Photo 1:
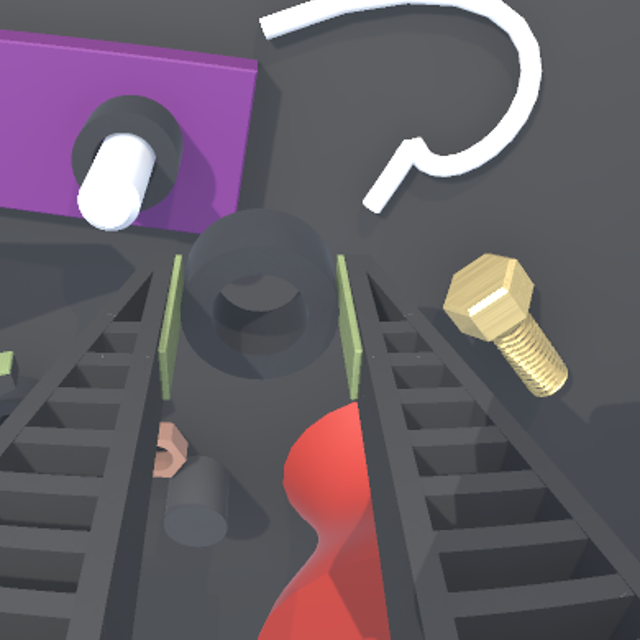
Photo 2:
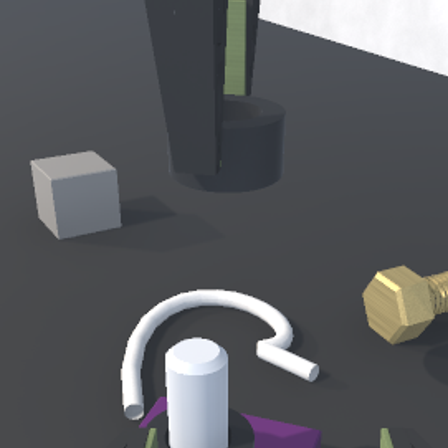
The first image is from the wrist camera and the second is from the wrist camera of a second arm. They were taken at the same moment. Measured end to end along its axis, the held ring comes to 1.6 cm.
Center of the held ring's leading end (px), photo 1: x=259, y=273
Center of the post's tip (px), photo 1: x=107, y=206
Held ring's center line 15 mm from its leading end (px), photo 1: x=259, y=314
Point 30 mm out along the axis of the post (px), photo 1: x=83, y=267
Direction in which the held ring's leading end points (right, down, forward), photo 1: [0.00, -0.41, 0.91]
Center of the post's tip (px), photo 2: x=196, y=350
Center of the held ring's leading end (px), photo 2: x=226, y=171
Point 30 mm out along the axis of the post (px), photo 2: x=193, y=237
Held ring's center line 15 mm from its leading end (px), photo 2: x=226, y=113
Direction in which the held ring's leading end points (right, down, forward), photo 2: [-0.03, 0.82, 0.57]
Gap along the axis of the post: 32.1 mm
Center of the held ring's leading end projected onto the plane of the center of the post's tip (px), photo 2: x=226, y=281
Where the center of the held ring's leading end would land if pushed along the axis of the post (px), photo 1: x=259, y=206
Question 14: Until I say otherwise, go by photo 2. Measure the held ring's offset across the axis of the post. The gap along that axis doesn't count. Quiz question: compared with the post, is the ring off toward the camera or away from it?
Away from it
